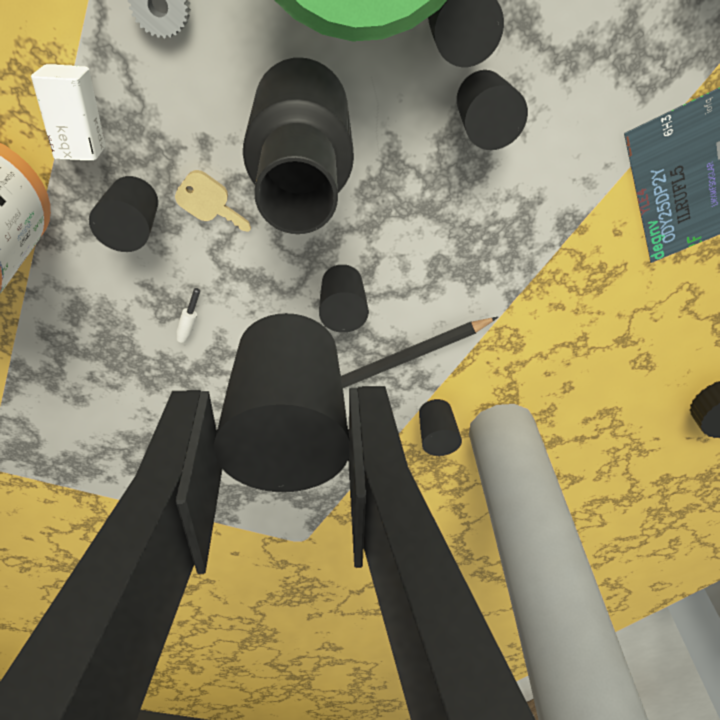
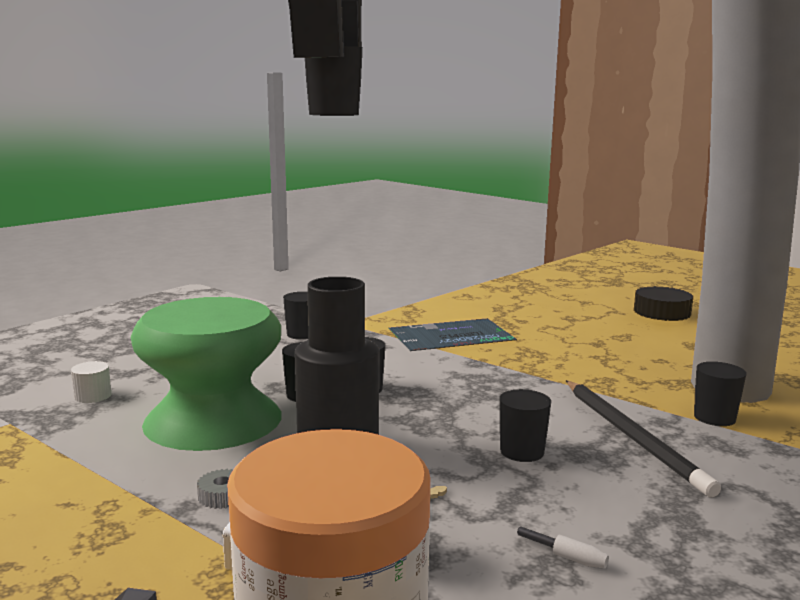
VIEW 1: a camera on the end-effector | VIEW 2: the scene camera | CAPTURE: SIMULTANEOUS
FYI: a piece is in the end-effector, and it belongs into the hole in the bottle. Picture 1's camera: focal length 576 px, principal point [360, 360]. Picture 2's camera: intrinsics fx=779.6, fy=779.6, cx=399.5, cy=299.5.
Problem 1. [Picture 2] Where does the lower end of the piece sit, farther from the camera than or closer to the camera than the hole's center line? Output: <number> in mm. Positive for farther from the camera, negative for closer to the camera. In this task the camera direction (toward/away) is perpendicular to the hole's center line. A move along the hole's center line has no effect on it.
0.1
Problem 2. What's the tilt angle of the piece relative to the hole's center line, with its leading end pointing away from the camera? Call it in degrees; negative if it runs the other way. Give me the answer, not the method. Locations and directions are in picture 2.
0
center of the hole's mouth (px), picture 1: [296, 197]
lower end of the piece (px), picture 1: [287, 352]
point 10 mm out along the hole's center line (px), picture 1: [295, 211]
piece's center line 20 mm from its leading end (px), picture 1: [284, 413]
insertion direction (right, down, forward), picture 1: [-0.06, -0.66, 0.75]
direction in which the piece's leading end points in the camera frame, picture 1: [-0.06, -0.66, 0.75]
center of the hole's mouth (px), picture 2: [336, 283]
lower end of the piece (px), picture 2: [334, 114]
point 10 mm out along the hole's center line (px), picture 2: [336, 264]
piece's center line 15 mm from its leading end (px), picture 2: [333, 81]
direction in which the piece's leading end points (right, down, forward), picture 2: [-0.01, 0.96, 0.28]
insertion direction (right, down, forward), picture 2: [-0.01, 0.96, 0.28]
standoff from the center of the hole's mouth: 82.7 mm
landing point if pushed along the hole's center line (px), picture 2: [336, 283]
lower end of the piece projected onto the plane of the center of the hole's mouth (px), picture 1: [296, 197]
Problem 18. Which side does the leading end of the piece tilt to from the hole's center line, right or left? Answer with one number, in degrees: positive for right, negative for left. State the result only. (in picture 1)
0
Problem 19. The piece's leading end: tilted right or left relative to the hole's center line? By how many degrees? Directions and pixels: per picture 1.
0 deg
